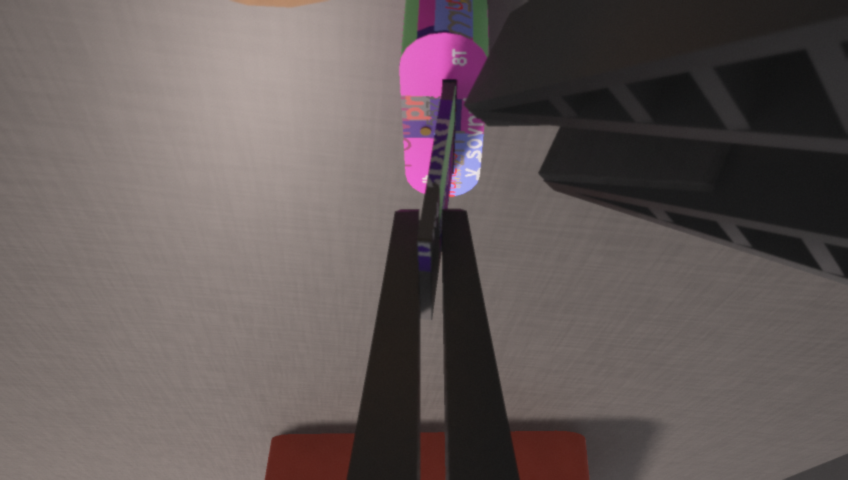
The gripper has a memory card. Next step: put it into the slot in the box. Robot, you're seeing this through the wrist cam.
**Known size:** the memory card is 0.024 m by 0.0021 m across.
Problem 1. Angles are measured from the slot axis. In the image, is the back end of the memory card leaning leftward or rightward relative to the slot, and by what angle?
Leftward, 5°
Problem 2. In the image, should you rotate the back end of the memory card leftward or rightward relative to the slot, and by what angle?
Rightward, 5°
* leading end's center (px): (448, 132)
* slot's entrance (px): (448, 130)
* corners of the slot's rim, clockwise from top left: (441, 79), (457, 79), (453, 174), (440, 173)
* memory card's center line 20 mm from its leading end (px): (434, 221)
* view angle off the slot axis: 47 degrees
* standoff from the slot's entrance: 0.2 mm
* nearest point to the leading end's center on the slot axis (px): (448, 131)
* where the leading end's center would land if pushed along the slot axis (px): (448, 131)
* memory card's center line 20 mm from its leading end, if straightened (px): (446, 222)
